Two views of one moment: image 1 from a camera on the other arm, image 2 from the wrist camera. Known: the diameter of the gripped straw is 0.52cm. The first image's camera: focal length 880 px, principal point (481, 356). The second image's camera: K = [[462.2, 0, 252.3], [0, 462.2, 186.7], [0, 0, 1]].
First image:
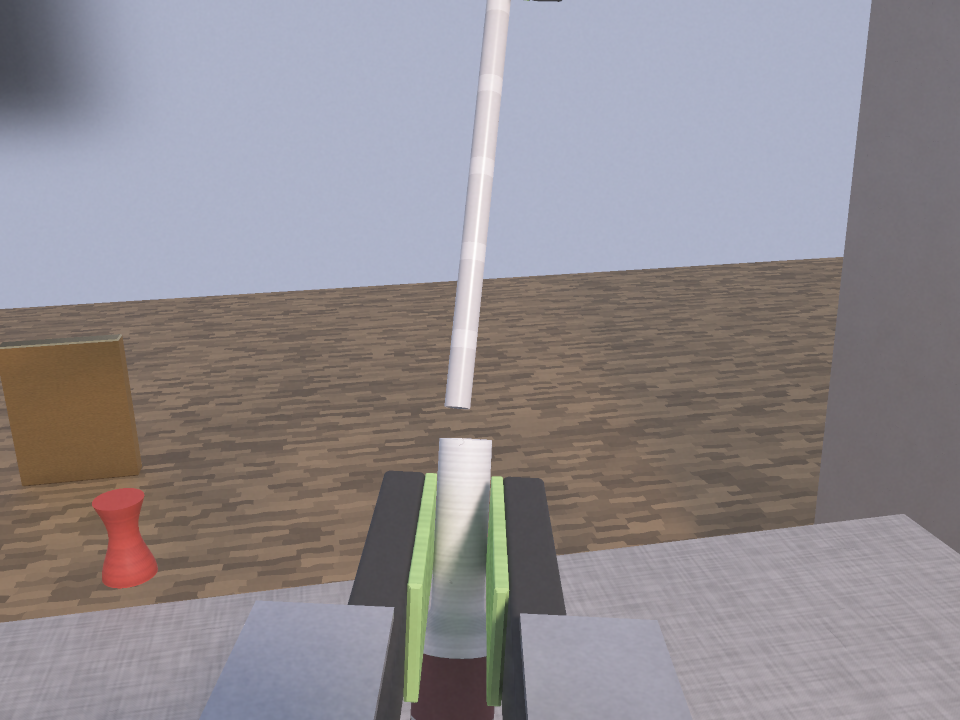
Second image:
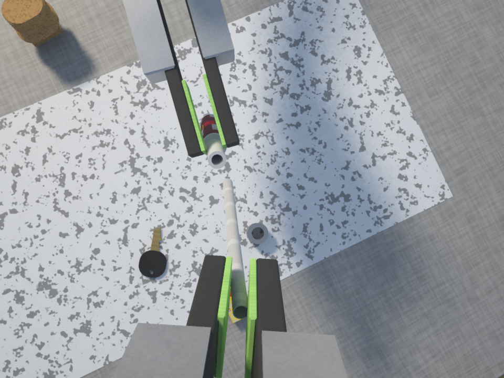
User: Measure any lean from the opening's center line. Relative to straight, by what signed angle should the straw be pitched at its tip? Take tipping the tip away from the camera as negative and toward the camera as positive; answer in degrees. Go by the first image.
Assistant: -4°
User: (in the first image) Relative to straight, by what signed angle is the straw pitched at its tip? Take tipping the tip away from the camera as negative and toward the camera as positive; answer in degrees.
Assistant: +4°
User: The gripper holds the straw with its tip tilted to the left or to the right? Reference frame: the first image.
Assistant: The tip is tilted to the left.
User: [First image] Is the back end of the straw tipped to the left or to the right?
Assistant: right
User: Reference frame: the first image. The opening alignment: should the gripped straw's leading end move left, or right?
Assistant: Right
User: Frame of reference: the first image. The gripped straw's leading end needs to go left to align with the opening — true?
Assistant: No
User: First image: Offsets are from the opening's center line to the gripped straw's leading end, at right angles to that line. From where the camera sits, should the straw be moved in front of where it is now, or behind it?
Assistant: in front
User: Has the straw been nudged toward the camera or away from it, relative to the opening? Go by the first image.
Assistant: Away from it
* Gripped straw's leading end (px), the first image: (457, 407)
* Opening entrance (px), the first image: (465, 439)
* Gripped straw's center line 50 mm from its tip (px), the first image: (481, 171)
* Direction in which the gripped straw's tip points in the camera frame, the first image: [-0.10, 0.99, -0.14]
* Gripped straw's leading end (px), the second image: (227, 183)
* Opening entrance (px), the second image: (217, 159)
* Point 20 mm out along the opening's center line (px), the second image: (219, 169)
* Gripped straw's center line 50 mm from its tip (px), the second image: (232, 225)
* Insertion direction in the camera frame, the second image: [-0.12, -0.30, 0.95]
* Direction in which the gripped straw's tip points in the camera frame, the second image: [-0.09, -0.38, 0.92]
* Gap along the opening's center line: 5.9 mm
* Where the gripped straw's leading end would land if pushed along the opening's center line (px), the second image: (226, 180)
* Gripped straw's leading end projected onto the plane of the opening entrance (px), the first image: (455, 436)
